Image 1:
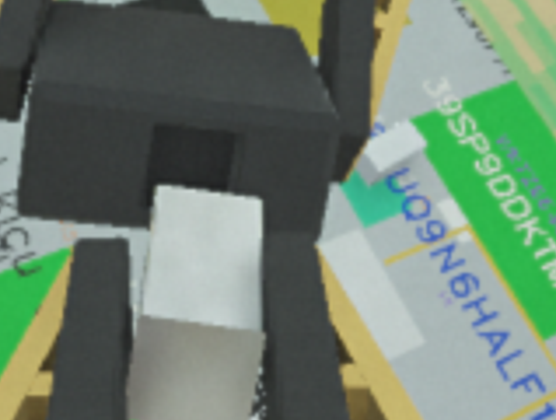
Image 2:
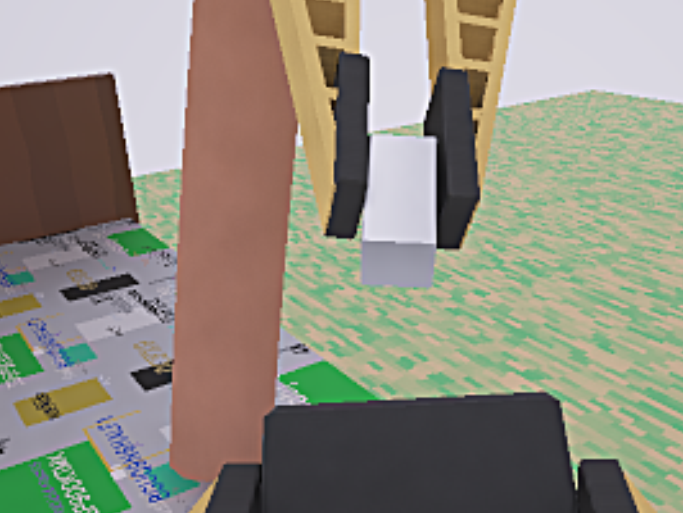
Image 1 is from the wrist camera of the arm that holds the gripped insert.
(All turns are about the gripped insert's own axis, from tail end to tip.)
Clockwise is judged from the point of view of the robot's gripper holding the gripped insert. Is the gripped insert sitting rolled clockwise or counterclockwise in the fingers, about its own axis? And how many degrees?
9° clockwise
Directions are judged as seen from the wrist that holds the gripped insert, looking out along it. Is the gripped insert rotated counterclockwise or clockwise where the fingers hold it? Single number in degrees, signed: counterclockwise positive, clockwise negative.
-9
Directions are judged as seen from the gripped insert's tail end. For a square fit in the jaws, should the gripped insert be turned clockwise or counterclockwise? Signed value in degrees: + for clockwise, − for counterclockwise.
-9
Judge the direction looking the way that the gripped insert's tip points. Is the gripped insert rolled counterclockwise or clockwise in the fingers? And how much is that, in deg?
9° clockwise
